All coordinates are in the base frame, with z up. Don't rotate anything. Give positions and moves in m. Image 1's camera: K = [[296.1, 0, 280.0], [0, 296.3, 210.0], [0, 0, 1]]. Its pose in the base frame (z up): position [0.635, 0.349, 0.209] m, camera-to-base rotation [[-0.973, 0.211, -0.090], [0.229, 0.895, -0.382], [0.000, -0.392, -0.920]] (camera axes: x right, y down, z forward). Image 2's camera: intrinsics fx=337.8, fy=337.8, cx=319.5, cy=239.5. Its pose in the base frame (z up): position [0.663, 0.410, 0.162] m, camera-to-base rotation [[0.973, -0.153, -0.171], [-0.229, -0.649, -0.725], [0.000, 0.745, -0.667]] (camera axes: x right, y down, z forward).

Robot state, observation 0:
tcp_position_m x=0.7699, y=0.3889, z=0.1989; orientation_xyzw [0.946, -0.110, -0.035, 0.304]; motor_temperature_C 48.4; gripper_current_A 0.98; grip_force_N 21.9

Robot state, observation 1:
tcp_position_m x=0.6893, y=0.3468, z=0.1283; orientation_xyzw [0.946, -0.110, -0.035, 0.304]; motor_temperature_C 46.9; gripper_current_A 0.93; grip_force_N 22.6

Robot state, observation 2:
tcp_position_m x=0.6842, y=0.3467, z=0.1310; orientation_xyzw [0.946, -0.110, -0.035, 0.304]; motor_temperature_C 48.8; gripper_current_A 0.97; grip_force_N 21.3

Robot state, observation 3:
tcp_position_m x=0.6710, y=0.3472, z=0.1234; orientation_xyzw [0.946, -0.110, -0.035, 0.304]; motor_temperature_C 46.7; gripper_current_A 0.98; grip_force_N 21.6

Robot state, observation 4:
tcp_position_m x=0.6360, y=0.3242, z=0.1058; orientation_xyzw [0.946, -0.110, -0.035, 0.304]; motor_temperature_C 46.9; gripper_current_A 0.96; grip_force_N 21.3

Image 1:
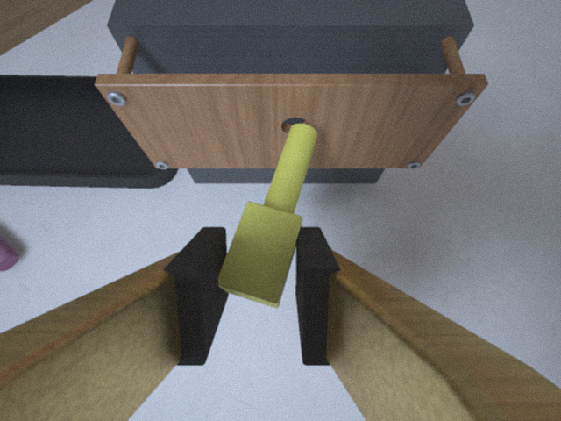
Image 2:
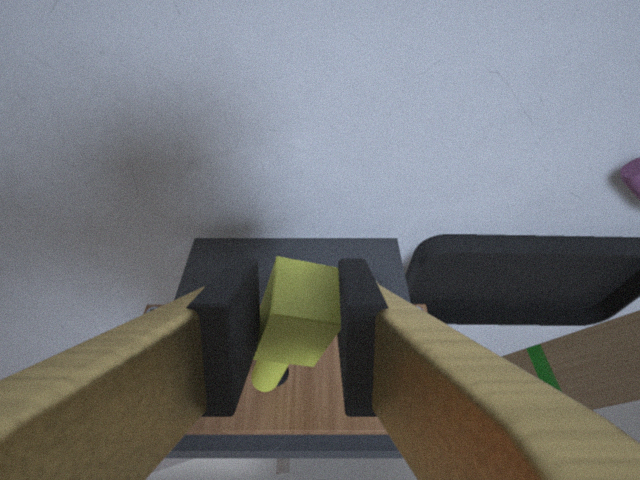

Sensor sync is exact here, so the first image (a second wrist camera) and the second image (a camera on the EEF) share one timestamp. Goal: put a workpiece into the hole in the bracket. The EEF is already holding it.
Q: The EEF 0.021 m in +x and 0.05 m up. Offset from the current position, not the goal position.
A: x=0.0210, y=0.0000, z=0.0500
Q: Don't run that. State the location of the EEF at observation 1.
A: x=0.6893, y=0.3468, z=0.1283
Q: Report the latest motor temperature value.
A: 46.9 C
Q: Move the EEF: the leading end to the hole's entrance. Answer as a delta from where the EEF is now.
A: x=0.0016, y=-0.0074, z=-0.0044
